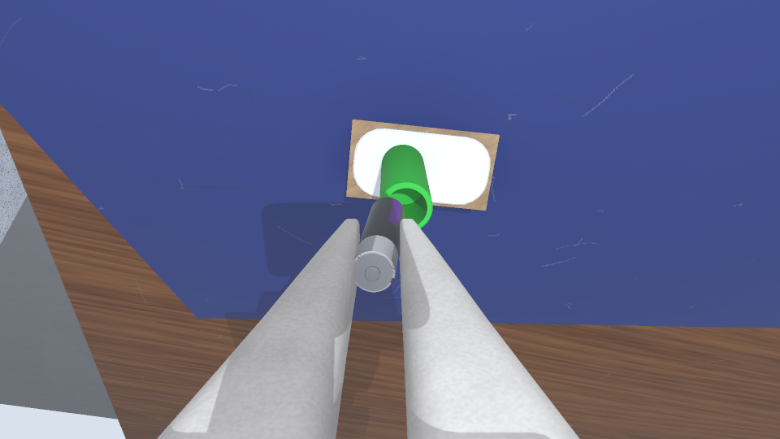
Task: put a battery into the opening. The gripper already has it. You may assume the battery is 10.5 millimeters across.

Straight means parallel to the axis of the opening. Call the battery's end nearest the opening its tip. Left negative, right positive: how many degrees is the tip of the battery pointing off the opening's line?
4.2°
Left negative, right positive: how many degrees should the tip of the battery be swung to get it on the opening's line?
-4.2°
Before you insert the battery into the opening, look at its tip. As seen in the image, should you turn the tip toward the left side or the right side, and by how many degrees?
The left side, 4.2 degrees
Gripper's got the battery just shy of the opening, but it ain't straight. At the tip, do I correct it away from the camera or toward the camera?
Toward
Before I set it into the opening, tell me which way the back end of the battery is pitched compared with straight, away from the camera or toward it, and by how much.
Toward the camera by 2.8°
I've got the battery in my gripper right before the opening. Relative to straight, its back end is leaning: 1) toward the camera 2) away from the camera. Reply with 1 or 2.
1
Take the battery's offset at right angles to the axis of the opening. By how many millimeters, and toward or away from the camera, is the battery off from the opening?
0.7 mm away from the camera.
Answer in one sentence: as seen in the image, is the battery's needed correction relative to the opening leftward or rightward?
Its needed correction is rightward.
